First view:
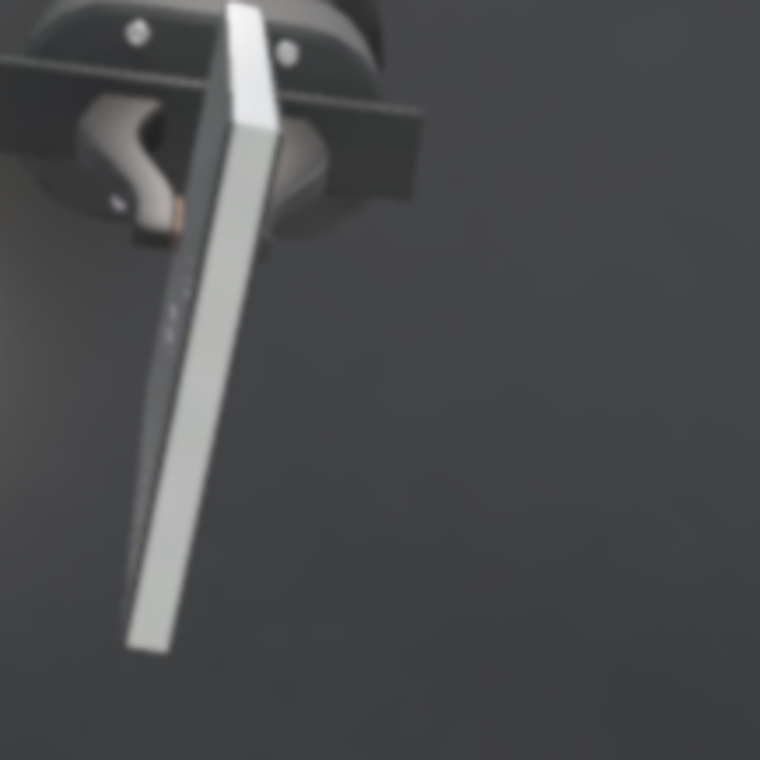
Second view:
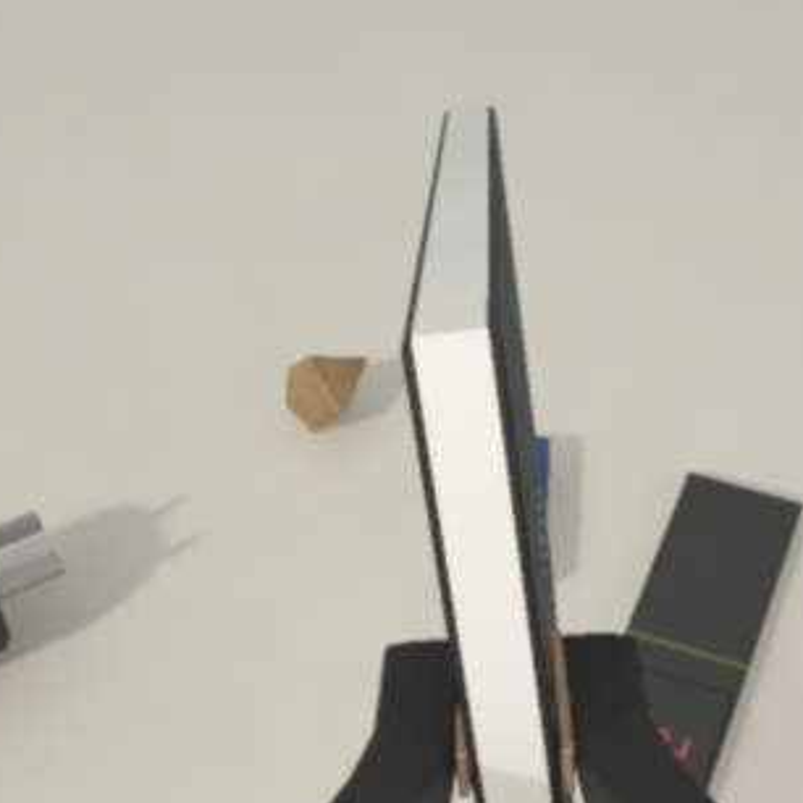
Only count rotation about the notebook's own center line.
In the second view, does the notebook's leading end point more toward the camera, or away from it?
away
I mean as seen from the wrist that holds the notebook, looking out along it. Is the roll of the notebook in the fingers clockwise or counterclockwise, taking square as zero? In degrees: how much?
5° counterclockwise
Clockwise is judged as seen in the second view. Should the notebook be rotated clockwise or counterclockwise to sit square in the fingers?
clockwise
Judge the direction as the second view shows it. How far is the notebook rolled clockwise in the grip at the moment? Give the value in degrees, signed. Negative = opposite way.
-5
